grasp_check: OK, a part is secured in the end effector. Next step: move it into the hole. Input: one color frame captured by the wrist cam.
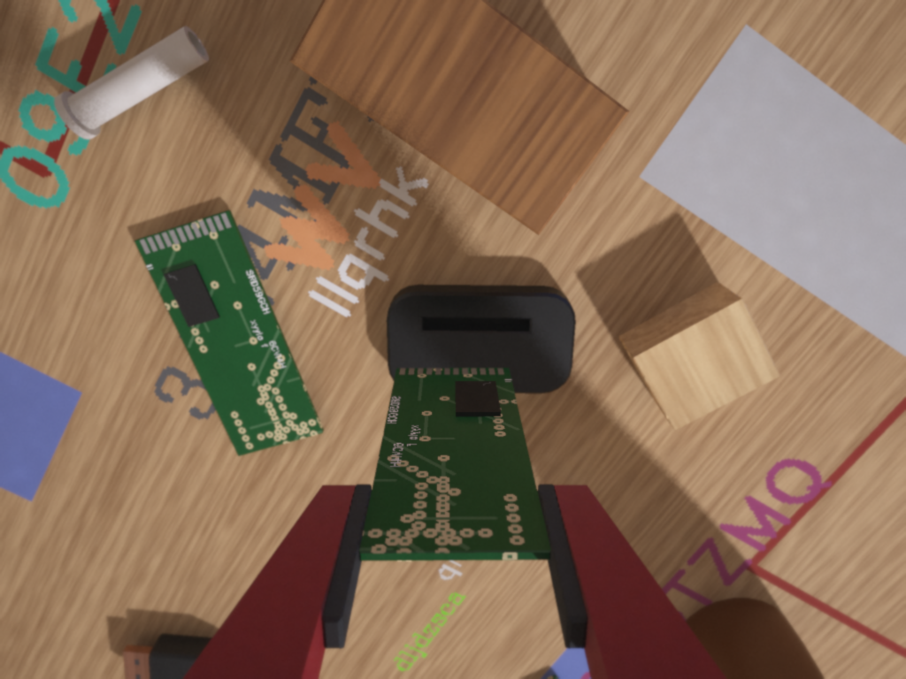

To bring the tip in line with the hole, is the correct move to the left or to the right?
Right
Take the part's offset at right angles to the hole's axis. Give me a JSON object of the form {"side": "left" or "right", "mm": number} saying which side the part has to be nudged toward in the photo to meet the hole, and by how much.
{"side": "right", "mm": 6.1}
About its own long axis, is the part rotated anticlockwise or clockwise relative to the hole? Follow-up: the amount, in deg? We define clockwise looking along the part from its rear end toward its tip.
1 deg anticlockwise
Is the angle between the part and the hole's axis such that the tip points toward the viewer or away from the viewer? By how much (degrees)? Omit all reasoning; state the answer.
1 deg away
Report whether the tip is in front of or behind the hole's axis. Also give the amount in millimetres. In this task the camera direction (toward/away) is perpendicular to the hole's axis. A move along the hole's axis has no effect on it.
4.0 mm behind
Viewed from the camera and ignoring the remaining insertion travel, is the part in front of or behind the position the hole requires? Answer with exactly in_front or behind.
behind
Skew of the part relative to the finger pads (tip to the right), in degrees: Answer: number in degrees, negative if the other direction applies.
0
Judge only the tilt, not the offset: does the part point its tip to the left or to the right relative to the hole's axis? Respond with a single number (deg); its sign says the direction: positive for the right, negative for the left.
-1
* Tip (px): (452, 370)
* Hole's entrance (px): (476, 325)
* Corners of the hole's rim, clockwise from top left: (422, 318), (530, 319), (529, 332), (422, 331)
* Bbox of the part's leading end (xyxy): [396, 367, 508, 374]
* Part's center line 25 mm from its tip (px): (453, 421)
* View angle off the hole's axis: 19 deg
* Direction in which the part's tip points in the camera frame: [-0.01, -0.33, 0.94]
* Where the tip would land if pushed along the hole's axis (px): (452, 341)
